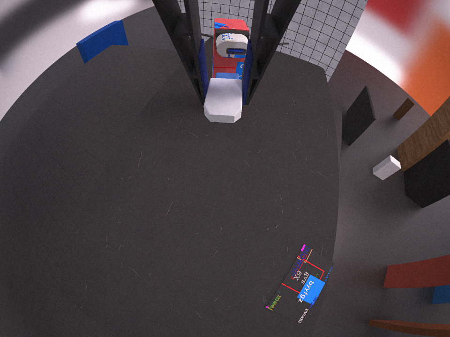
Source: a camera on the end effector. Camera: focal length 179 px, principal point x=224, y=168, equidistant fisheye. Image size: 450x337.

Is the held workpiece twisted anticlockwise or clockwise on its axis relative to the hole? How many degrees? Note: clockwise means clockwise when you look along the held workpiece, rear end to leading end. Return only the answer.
Anticlockwise, 3.6 degrees
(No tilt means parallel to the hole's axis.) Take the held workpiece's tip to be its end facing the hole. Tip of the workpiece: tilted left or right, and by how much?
Right by 8.2°
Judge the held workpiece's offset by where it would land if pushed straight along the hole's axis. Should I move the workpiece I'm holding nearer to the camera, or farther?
I should move it farther.
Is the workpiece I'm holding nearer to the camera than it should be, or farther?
It's nearer than it should be.
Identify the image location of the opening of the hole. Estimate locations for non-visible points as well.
x=236, y=51
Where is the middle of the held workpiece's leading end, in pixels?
x=227, y=75
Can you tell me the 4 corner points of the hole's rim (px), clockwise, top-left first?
x=227, y=48, x=246, y=49, x=245, y=54, x=226, y=53
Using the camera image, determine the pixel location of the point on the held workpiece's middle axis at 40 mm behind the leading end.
x=222, y=111
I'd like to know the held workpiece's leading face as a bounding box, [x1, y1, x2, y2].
[215, 72, 239, 78]
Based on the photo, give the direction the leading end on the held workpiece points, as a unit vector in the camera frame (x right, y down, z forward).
[0.08, -0.90, 0.43]
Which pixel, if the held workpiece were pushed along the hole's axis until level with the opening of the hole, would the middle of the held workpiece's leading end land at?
x=224, y=50
